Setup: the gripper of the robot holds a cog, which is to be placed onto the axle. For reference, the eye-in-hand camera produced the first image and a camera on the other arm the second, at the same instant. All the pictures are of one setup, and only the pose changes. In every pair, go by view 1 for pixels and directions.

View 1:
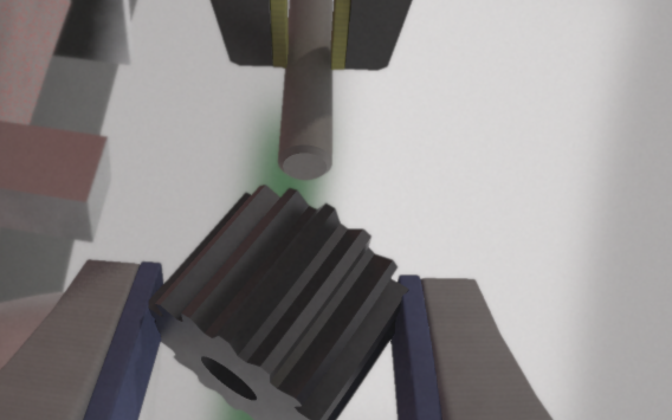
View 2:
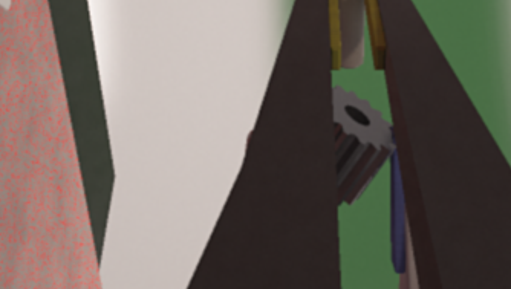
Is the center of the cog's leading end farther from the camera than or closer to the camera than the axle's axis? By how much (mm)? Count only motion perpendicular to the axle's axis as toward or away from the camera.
0.1 mm closer

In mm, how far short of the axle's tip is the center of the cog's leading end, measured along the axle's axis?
12.9 mm

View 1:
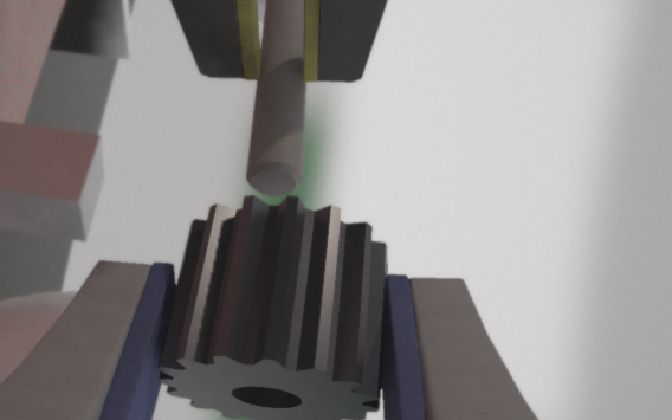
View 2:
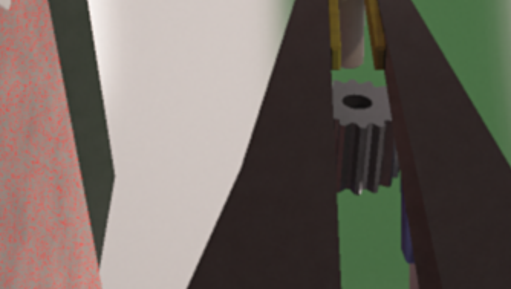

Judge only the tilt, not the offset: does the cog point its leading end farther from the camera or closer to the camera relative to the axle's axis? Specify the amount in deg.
0 deg

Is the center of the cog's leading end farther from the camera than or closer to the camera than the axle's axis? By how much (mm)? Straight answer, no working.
0.2 mm closer

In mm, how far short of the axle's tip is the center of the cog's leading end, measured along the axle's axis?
9.4 mm

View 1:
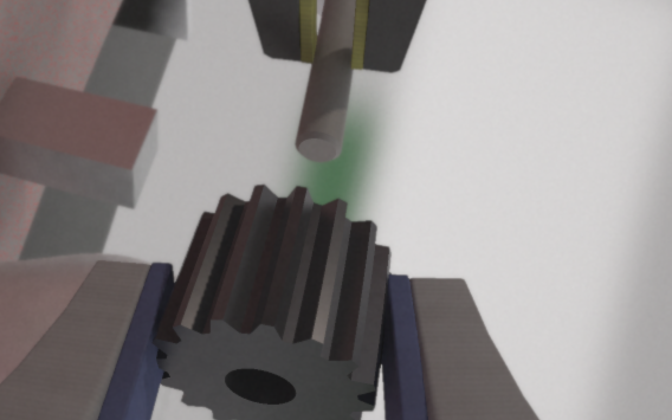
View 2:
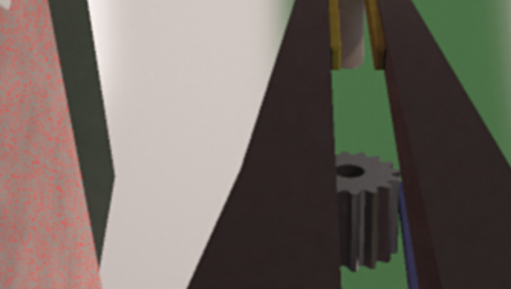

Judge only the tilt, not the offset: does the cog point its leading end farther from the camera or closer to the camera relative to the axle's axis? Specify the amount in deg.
11 deg farther

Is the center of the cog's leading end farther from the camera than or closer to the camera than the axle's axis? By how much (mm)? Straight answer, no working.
8.3 mm closer

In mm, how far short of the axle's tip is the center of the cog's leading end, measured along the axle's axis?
21.8 mm

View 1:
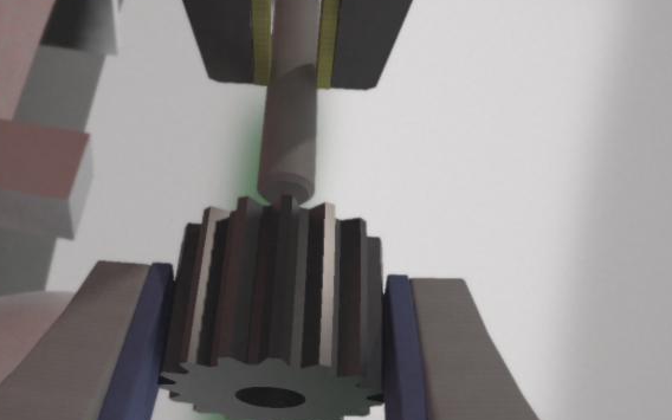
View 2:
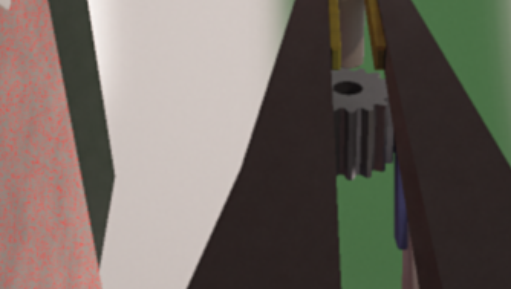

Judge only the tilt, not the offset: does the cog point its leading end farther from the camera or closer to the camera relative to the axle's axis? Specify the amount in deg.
1 deg farther

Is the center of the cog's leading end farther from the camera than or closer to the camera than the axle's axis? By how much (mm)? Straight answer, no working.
1.5 mm farther

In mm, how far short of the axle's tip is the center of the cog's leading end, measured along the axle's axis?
6.8 mm

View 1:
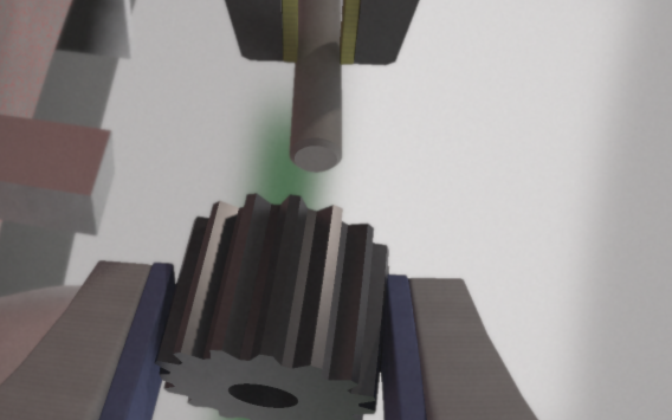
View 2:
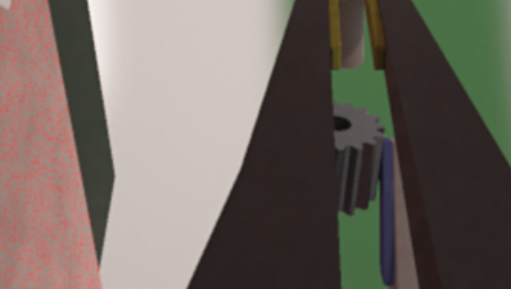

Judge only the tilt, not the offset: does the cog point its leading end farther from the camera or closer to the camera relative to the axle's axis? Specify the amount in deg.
1 deg farther

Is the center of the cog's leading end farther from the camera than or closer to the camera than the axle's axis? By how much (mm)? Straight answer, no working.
1.2 mm closer

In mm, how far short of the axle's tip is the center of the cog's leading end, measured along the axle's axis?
14.2 mm
